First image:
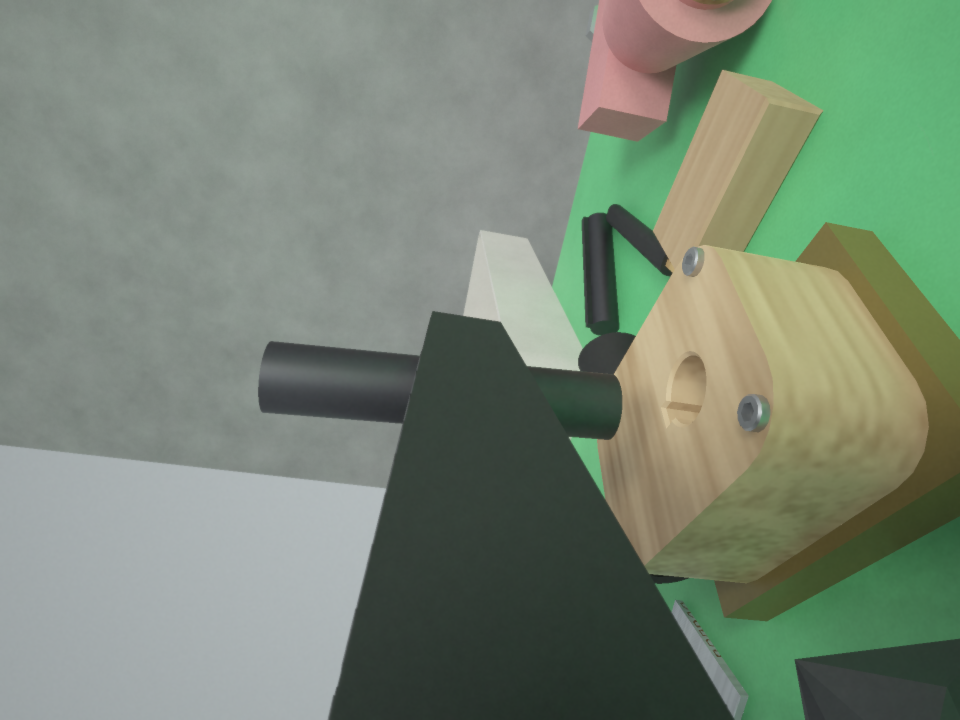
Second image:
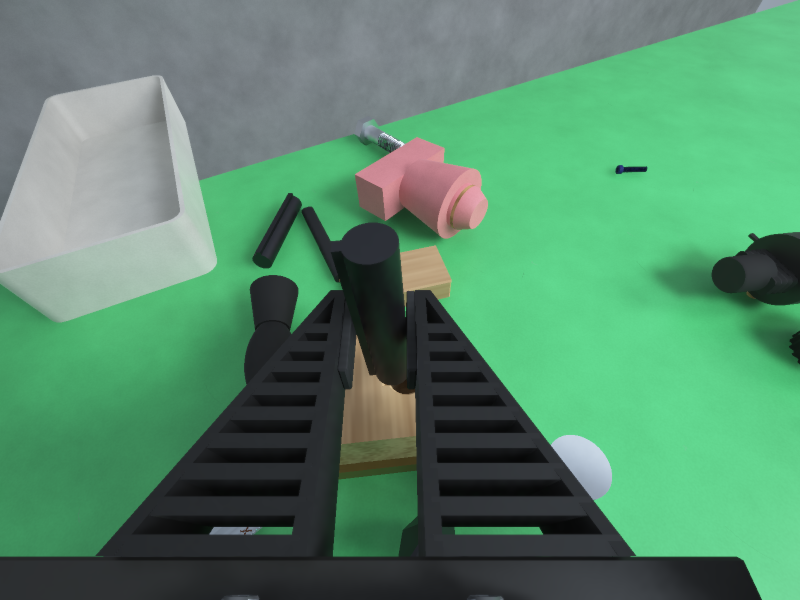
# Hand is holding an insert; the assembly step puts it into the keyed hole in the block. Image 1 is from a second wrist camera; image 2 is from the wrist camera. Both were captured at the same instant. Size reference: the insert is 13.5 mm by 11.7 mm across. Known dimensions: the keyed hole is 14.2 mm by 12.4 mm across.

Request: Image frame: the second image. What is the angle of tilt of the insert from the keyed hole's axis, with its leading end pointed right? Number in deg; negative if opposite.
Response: 1

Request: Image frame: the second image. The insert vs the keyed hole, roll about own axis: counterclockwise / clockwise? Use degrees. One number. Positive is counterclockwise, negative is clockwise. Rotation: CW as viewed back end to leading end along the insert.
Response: -1

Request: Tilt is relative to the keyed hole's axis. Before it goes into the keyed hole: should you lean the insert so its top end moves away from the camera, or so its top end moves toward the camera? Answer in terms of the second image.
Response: away

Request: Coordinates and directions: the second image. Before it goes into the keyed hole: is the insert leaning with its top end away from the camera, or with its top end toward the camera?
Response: toward

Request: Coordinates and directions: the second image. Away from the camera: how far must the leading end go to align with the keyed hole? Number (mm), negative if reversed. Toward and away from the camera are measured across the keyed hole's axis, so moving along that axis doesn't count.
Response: 2.9

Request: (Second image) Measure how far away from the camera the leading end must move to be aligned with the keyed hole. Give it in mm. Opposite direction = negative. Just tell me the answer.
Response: 2.9

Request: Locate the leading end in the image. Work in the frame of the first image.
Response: [609, 406]

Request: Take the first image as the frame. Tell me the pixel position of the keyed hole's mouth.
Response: [684, 389]

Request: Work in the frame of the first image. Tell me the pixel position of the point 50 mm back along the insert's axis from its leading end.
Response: [318, 381]

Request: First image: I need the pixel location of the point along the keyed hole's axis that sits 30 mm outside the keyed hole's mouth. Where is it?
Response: [521, 365]

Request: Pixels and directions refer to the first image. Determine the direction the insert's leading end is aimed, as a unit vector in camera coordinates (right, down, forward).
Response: [0.99, 0.10, 0.14]

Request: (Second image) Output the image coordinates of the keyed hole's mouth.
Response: [405, 377]

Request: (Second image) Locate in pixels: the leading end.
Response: [392, 368]

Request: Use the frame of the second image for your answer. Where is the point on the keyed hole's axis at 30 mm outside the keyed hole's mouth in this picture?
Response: [403, 331]

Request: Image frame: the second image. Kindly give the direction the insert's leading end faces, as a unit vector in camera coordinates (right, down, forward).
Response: [0.06, 0.59, 0.81]

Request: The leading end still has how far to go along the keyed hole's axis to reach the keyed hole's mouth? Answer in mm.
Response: 13.0 mm

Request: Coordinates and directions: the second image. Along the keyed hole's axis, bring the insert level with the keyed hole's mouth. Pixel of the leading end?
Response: [394, 385]

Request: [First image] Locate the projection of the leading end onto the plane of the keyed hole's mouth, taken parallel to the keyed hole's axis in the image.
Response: [677, 416]

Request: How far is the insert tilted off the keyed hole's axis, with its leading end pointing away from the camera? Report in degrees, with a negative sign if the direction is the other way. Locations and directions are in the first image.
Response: 1
